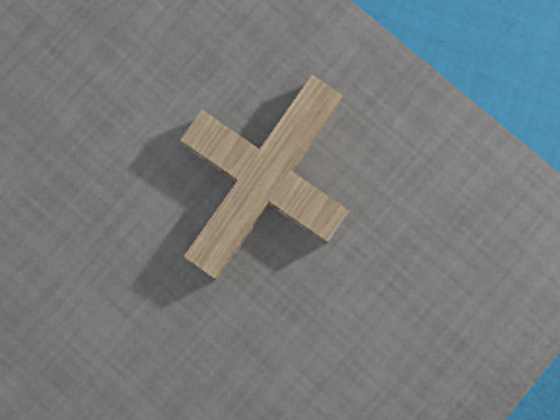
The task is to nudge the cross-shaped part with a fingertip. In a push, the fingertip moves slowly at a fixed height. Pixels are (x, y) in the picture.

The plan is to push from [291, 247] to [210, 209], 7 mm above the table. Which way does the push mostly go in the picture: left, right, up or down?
left

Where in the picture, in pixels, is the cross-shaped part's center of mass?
[264, 177]

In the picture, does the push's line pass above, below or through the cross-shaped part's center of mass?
Below it

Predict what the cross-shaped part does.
It slides, and turns clockwise by about 30° (seen from above).
